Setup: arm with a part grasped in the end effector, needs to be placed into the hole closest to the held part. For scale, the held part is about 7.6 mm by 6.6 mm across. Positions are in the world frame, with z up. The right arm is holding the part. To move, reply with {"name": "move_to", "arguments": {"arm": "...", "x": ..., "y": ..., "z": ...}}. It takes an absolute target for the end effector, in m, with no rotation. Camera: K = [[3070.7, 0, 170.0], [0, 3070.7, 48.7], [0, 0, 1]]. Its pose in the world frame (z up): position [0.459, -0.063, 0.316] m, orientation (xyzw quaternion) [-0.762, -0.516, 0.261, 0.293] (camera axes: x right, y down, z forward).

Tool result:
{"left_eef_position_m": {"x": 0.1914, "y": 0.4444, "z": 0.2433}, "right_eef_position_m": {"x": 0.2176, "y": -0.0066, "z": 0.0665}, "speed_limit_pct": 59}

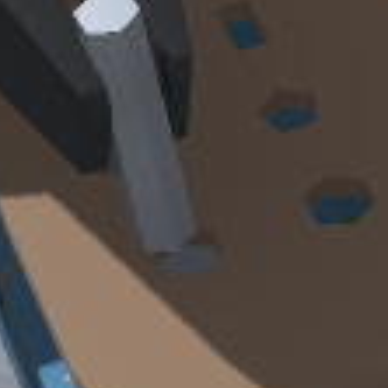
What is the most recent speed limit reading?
59%

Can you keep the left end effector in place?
{"name": "move_to", "arguments": {"arm": "left", "x": 0.1914, "y": 0.4444, "z": 0.2433}}
